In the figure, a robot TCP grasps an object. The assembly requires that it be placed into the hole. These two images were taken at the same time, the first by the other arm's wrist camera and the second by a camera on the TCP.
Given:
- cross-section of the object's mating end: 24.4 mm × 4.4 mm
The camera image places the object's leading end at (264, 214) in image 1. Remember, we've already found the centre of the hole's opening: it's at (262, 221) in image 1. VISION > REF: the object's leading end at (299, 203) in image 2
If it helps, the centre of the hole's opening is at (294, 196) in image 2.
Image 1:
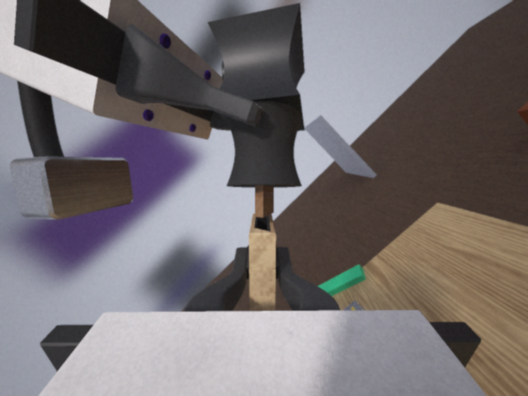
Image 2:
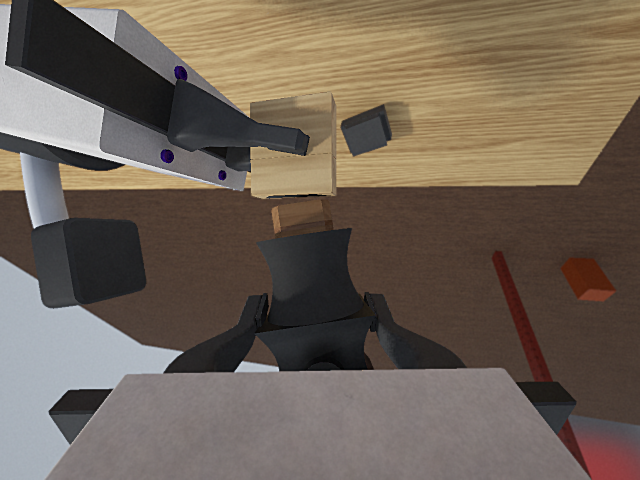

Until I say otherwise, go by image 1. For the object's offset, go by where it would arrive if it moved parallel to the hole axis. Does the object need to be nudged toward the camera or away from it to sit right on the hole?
Toward it
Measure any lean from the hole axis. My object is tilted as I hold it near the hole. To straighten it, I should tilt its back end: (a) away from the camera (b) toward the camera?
b
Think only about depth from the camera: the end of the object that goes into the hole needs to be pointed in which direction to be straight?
Away from the camera
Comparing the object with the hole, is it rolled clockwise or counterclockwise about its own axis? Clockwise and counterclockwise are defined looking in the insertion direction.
Clockwise
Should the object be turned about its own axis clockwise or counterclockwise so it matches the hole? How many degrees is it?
14 degrees counterclockwise
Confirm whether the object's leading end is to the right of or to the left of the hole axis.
Right
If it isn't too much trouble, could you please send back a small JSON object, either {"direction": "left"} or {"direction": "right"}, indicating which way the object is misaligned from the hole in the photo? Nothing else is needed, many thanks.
{"direction": "right"}
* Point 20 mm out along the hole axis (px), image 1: (262, 177)
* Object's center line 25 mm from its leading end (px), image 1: (264, 160)
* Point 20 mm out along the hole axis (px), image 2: (294, 245)
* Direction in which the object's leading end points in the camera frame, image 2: [-0.15, -0.99, 0.00]
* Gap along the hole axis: 2.8 mm
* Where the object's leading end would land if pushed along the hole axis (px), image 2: (299, 196)
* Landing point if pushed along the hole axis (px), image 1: (264, 220)
